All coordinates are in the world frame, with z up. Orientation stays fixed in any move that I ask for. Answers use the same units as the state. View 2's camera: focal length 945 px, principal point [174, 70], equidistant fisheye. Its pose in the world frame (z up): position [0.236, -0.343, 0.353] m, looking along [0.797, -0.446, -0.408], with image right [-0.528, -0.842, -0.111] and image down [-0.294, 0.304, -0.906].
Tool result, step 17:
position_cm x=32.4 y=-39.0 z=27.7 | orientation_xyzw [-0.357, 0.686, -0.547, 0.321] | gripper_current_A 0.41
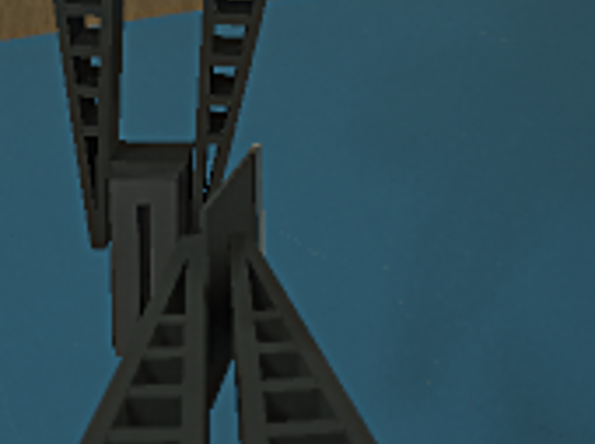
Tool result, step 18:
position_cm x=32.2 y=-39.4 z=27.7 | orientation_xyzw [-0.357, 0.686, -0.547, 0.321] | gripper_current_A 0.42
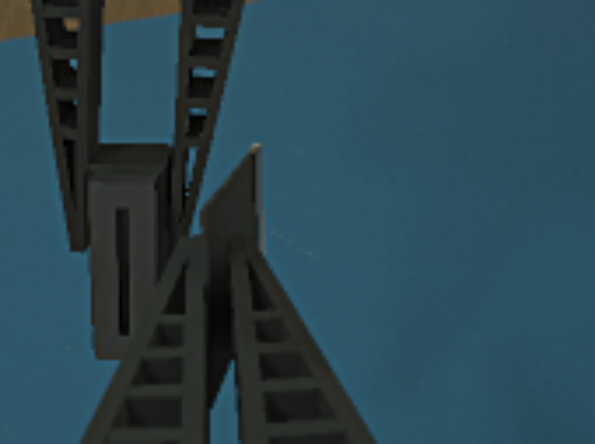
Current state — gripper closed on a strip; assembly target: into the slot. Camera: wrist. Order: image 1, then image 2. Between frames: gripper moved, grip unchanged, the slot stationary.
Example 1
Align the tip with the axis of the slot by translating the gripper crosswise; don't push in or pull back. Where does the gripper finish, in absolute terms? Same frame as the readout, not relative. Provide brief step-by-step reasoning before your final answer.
Now at x=32.2 y=-39.4 z=27.7
Move by x=1.2 y=2.2 z=-1.1
x: 32.2 + 1.2 = 33.4
y: -39.4 + 2.2 = -37.2
z: 27.7 - 1.1 = 26.6
Answer: x=33.4 y=-37.2 z=26.6
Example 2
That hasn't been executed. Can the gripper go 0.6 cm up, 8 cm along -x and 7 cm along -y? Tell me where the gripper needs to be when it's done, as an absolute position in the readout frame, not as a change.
x=24.2 y=-46.4 z=28.3
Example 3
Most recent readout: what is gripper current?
0.42 A
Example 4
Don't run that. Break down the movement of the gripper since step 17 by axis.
x=-0.2 y=-0.4 z=0.0
